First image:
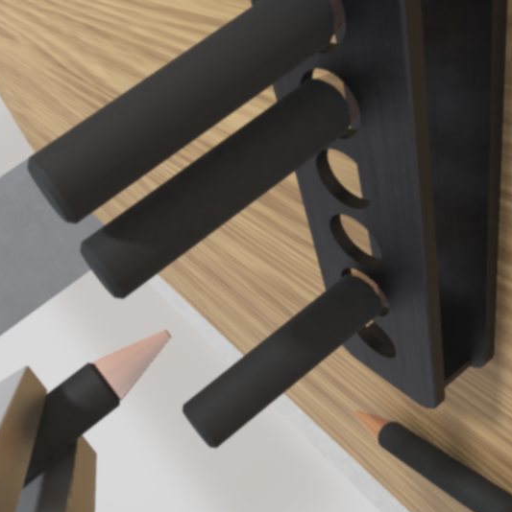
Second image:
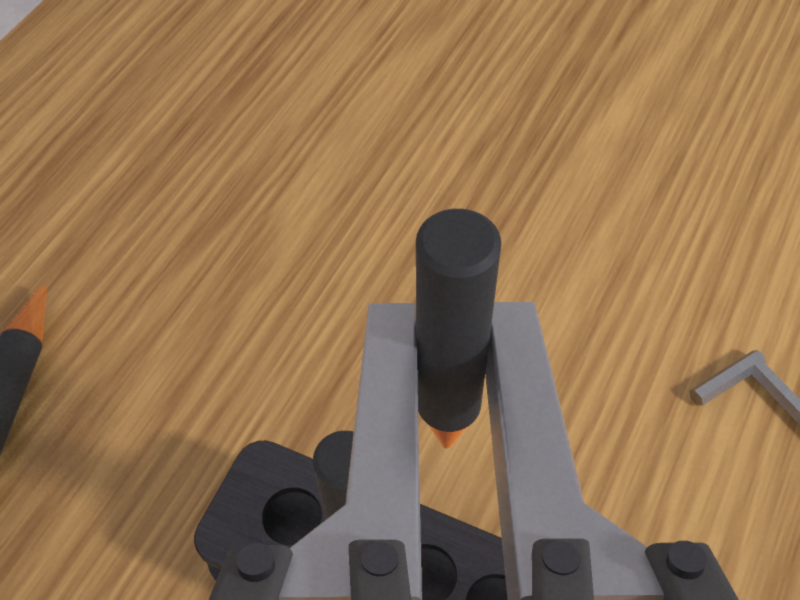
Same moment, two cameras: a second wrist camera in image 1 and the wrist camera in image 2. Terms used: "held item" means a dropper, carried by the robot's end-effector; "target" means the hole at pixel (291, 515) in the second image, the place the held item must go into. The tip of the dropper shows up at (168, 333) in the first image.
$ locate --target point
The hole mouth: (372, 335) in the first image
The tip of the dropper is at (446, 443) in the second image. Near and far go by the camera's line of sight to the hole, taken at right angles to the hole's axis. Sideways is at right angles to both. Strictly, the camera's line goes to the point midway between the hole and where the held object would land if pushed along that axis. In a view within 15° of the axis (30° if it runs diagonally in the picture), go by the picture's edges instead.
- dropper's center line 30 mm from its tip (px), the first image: (61, 416)
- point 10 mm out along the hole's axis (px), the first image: (344, 359)
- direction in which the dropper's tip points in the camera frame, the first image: [0.79, -0.59, 0.15]
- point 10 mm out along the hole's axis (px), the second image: (287, 500)
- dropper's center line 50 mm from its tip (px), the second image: (454, 311)
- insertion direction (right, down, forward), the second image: [0.02, 0.54, 0.84]
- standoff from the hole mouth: 0.0437 m
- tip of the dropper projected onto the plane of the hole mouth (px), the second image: (441, 518)
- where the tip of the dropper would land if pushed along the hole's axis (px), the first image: (311, 223)

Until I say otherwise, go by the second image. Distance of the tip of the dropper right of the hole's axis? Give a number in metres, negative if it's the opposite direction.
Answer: 0.0351

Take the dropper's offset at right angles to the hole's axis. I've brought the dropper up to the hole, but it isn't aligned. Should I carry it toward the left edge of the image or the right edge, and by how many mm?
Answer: The left edge, 35.1 mm

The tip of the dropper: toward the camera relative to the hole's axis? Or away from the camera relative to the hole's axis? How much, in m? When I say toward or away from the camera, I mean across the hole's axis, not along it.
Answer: toward, 0.0059 m

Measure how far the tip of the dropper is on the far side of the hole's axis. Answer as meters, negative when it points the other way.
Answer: -0.0059

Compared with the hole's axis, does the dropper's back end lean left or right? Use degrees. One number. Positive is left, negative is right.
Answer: 0

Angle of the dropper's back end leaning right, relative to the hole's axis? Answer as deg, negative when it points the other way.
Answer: 0
